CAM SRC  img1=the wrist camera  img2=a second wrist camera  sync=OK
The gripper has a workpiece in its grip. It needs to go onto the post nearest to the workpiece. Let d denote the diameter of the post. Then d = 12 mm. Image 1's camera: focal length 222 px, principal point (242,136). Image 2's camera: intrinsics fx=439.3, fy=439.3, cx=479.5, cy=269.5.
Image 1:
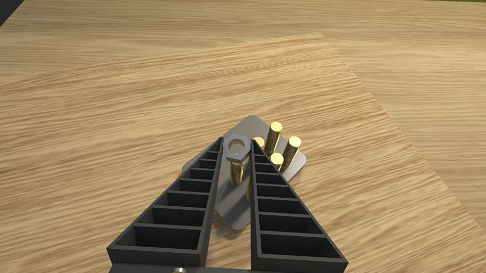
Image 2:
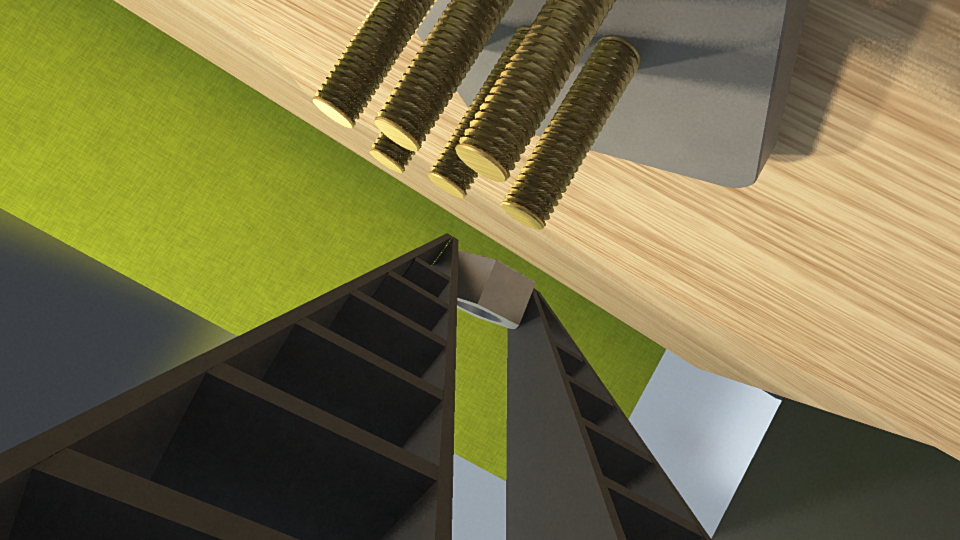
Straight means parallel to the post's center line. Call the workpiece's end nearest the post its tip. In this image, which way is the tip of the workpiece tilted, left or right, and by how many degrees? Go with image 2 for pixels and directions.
Left, 8 degrees
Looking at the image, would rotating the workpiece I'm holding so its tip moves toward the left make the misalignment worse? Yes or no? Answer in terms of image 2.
Yes
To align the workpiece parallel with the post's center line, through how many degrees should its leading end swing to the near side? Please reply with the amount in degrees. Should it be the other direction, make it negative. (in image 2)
7
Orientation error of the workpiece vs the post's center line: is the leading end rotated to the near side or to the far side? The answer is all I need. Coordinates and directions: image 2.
far side
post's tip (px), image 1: (237,159)
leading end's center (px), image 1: (237,151)
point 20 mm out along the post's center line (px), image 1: (238,147)
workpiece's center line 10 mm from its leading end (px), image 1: (236,146)
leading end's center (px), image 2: (493,270)
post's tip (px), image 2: (521,217)
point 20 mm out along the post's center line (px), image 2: (477,290)
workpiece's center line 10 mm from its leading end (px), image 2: (477,310)
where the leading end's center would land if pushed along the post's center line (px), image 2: (524,219)
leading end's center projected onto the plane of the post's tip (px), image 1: (236,159)
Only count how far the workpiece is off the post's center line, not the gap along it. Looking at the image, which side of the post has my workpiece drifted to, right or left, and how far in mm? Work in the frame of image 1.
Left, 0.9 mm
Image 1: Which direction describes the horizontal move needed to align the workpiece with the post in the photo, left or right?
Right
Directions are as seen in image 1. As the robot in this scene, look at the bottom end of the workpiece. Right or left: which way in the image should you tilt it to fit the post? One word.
left
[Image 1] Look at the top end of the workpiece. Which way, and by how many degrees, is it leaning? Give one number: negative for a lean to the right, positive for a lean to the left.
+5°
